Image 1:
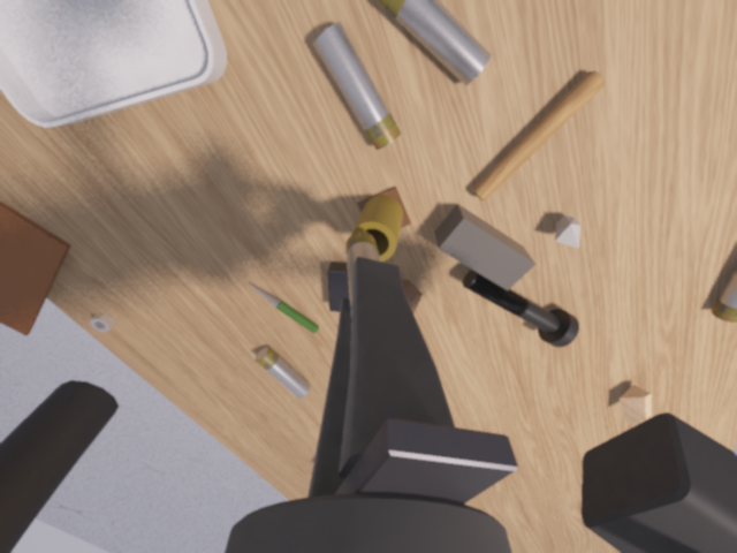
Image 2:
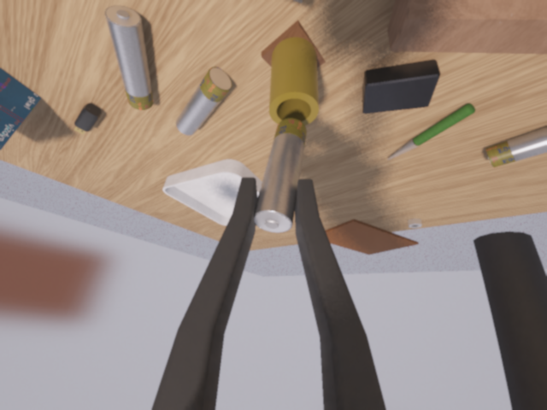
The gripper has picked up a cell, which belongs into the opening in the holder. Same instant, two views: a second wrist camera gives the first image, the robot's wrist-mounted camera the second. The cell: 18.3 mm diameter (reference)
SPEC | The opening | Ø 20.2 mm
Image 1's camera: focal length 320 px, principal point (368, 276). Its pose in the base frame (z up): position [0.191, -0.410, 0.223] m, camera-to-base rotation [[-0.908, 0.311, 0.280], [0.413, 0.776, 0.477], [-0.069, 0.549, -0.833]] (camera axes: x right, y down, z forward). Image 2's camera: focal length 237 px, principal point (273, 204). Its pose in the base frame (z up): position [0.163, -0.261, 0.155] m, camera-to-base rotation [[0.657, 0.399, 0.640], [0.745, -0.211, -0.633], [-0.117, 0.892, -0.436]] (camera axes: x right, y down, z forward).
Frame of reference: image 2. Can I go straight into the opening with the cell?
Not yet. Tilt the cell's rear end 7° right and 15° farther from the camera, pivoting on its leading end. Shift the cell 1.2 mm right and 6.5 mm closer to the camera. Then guide it straight in.
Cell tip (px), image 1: (360, 245)
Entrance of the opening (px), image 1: (373, 242)
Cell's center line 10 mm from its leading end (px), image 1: (362, 253)
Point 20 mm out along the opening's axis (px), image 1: (367, 260)
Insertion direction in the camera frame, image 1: [0.18, -0.58, 0.79]
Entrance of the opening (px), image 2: (293, 111)
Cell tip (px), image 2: (291, 131)
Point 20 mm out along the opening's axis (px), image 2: (293, 140)
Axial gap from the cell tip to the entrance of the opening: 8.7 mm
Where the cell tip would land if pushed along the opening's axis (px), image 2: (291, 119)
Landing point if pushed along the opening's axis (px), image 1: (363, 238)
